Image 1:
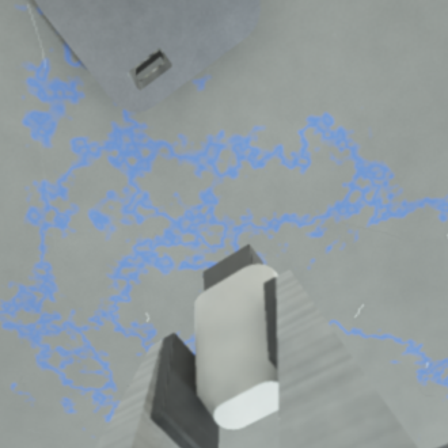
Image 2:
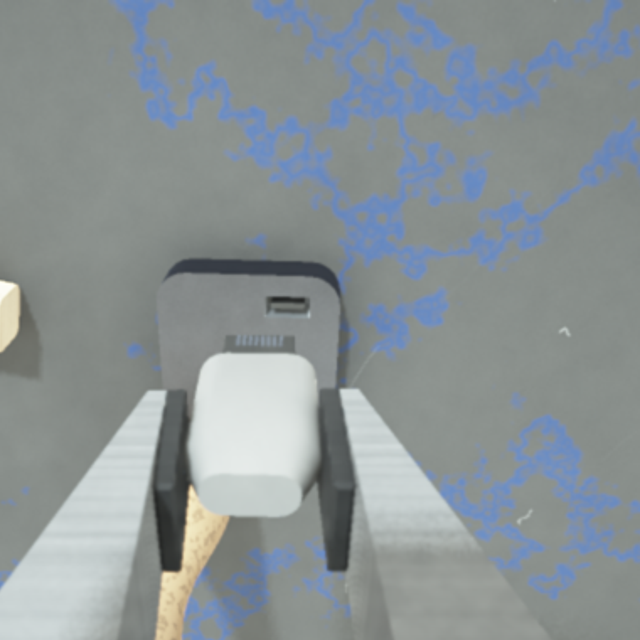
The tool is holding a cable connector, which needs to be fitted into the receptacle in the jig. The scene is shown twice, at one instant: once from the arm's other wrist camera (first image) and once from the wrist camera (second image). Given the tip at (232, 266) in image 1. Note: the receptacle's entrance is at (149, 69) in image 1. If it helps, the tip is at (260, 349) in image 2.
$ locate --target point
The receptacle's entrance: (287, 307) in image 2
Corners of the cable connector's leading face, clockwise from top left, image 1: (202, 271), (249, 242), (263, 261), (217, 288)
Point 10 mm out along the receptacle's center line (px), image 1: (150, 79)
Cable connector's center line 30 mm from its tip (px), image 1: (246, 371)
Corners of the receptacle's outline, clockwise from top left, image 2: (265, 296), (310, 297), (309, 318), (265, 316)
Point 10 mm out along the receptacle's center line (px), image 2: (285, 323)
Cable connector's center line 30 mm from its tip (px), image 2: (252, 458)
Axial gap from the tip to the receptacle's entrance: 73.0 mm
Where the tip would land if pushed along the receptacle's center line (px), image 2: (287, 214)
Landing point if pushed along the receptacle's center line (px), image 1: (202, 139)

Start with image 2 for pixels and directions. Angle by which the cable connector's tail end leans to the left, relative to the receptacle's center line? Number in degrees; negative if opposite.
-3

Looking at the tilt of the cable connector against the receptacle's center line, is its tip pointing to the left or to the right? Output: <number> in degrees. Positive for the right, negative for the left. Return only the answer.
-3

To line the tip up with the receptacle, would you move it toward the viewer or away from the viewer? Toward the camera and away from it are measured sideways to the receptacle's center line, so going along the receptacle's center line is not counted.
Away

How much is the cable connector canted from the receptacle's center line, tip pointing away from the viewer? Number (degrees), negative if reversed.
1

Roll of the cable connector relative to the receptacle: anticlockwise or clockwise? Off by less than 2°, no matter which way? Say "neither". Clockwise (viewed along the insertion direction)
neither

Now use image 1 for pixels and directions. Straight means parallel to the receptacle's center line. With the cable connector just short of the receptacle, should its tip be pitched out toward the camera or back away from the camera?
Back away from the camera
